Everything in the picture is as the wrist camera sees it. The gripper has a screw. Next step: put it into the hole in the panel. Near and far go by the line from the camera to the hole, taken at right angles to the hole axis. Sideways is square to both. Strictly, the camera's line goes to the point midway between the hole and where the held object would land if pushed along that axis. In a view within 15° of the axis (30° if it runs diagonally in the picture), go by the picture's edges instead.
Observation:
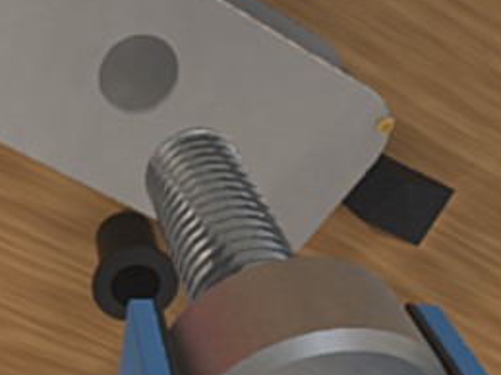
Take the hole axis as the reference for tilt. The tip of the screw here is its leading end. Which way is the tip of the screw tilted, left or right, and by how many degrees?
Left, 2 degrees

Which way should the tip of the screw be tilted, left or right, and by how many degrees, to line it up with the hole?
Right, 2 degrees

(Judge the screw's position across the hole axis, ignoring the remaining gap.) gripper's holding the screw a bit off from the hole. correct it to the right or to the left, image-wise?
to the left

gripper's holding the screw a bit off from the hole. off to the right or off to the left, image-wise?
to the right

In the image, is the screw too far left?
No

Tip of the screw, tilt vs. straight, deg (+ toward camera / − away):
6°

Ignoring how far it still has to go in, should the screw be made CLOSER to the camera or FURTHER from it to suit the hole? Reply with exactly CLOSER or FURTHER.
CLOSER
